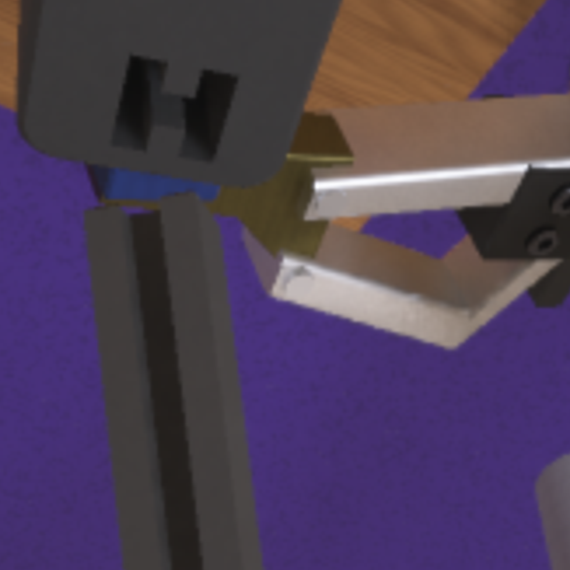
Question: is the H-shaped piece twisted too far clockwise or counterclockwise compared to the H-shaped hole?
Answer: counterclockwise
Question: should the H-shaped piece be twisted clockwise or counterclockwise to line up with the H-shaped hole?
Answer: clockwise
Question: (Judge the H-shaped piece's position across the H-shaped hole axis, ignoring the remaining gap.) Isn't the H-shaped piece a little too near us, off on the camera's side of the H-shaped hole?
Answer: No
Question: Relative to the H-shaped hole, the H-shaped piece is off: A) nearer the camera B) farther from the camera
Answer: B
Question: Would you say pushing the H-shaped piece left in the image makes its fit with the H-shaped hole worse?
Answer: Yes
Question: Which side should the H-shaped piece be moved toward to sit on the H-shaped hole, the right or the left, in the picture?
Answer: right
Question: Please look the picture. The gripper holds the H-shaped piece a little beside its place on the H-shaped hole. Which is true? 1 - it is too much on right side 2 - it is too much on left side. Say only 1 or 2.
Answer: 2
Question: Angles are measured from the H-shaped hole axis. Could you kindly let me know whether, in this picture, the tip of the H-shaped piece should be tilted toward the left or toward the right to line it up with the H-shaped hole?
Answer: The tip should be tilted toward the right.
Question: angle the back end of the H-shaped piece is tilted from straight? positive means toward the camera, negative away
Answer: -30°
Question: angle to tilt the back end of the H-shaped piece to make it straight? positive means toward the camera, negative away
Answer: +30°
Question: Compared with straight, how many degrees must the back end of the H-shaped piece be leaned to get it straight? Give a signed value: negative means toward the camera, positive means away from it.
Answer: -30°
